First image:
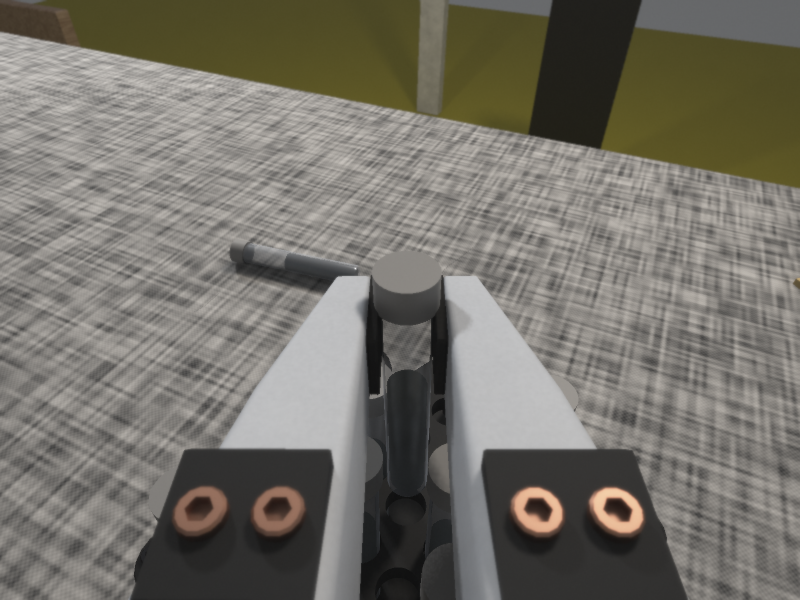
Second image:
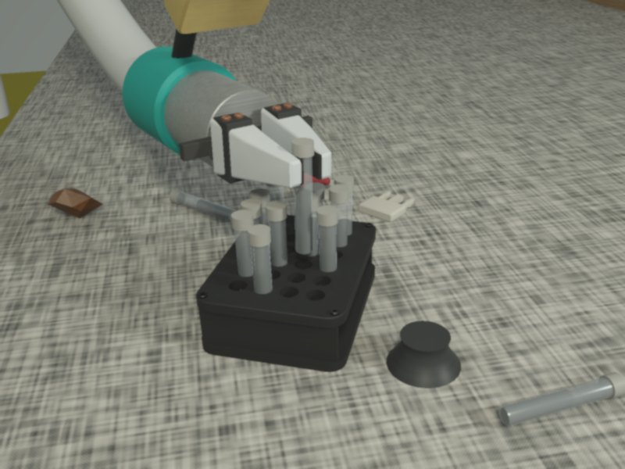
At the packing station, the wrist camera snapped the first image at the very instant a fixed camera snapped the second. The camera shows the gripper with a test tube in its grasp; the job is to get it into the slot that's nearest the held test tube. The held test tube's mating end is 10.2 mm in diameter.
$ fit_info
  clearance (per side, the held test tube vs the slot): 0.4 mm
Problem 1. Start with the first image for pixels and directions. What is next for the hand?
Shift the test tube 1 mm nearer to the camera. Then slide it straight in.
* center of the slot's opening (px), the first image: (405, 505)
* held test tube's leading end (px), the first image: (407, 480)
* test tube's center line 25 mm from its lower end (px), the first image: (407, 421)
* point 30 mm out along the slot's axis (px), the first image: (408, 440)
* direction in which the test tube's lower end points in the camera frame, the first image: [0.01, 0.76, 0.65]
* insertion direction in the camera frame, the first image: [-0.01, 0.75, 0.66]
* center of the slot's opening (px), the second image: (303, 264)
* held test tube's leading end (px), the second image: (304, 250)
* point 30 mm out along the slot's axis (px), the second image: (301, 220)
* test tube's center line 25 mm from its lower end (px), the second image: (303, 212)
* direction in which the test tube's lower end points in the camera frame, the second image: [0.00, 0.89, 0.47]
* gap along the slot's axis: 10 mm
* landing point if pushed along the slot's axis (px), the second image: (304, 265)
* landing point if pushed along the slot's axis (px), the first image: (406, 500)
